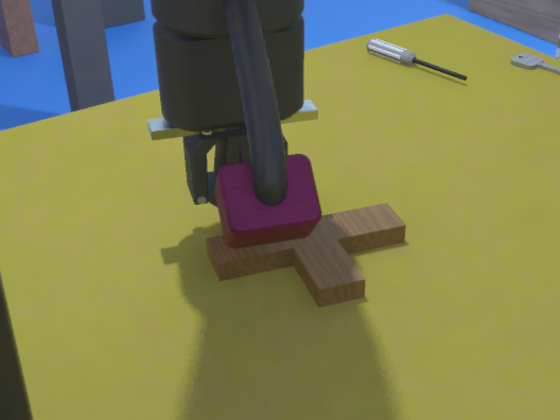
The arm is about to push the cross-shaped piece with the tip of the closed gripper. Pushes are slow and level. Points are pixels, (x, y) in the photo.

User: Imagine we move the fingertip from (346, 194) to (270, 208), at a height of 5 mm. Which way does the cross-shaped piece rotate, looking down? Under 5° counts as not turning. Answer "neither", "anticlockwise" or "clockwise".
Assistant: anticlockwise
